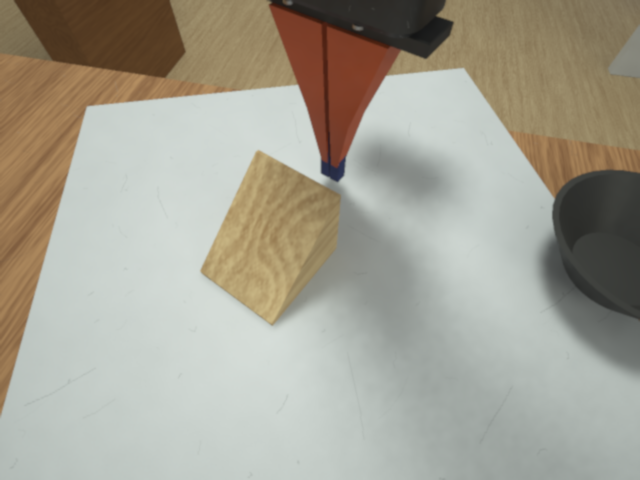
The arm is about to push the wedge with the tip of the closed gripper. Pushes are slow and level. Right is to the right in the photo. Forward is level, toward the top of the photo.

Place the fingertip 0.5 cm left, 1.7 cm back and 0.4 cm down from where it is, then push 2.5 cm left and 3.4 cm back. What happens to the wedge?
It slides along with almost no turn.
